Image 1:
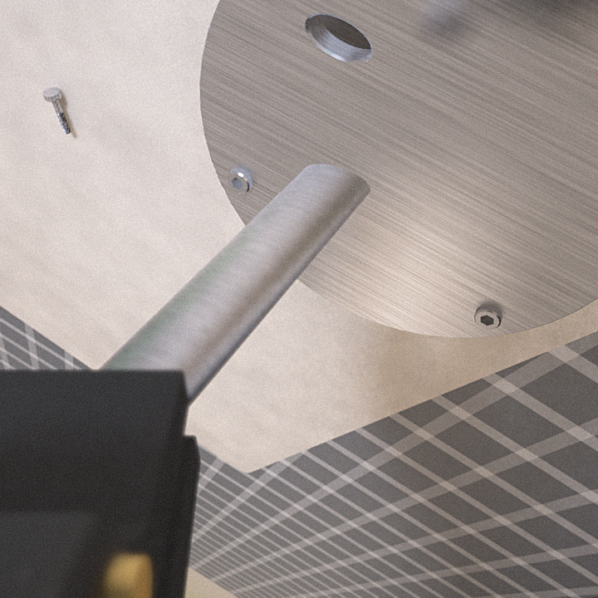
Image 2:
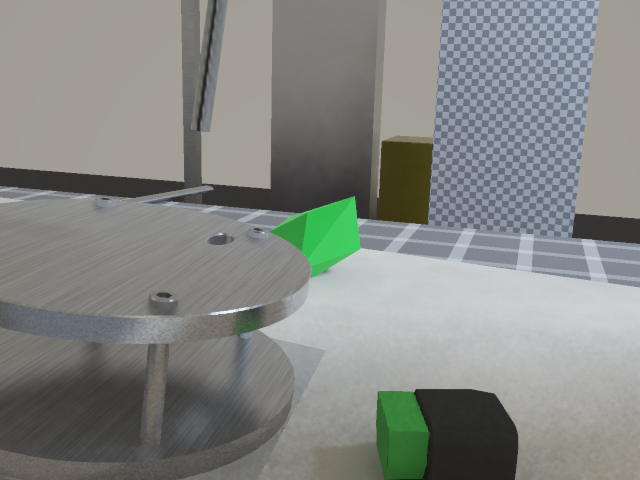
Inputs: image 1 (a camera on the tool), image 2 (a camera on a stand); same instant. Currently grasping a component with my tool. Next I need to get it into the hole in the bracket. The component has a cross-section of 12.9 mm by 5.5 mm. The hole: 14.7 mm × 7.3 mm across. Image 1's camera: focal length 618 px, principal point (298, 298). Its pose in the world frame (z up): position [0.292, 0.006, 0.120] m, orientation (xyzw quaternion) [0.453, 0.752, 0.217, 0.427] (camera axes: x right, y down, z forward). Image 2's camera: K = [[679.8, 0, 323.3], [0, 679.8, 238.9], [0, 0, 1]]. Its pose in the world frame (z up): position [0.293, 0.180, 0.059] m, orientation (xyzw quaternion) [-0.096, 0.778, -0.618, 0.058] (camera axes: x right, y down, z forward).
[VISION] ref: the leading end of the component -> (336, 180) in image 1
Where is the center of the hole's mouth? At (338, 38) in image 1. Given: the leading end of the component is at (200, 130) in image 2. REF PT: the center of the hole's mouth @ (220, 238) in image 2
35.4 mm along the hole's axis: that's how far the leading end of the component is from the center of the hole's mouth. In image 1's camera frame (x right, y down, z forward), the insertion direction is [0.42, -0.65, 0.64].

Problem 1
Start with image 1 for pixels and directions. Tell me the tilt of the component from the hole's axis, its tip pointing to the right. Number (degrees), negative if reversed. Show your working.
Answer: Tip at (336, 180)
30 mm back along its center line: (242, 281)
If it were straight, that would be at (257, 290)
The difference has a component of 15.6 px to the left
At about 6.53 px/mm, that's 15.6 / 6.53 = 2.4 mm
Its tail end leans asin(2.4 / 30) = 5° that way, so its tip points to the right
Final answer: 5
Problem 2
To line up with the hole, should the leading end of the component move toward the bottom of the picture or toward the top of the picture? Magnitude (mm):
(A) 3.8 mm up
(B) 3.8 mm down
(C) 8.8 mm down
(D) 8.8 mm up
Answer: D
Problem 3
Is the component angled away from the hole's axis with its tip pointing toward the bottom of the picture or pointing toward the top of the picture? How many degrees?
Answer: 1° down
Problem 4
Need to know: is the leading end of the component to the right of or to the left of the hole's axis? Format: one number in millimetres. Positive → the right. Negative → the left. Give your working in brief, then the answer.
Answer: Tip at (336, 180), hole at (338, 38)
Gap along the axis ≈ 35.4 mm
Pushed straight in, it lands at (400, 92)
Its miss has a component of 66.4 px to the right
Scale that way ≈ 4.6 px/mm
Offset = 66.4 / 4.6 = 14.4 mm
Final answer: 14.4
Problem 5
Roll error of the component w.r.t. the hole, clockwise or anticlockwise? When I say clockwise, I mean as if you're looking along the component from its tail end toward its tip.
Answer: anticlockwise
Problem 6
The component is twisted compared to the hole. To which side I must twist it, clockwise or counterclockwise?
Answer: Clockwise
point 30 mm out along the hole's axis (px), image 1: (274, 103)
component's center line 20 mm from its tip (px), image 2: (210, 59)
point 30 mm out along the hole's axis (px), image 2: (231, 146)
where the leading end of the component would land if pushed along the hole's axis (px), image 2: (188, 248)
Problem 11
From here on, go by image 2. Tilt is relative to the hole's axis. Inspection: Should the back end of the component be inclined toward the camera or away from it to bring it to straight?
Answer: The back end should be inclined 4° toward the camera.
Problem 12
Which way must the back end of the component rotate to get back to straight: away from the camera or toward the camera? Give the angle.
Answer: Toward the camera, 4°
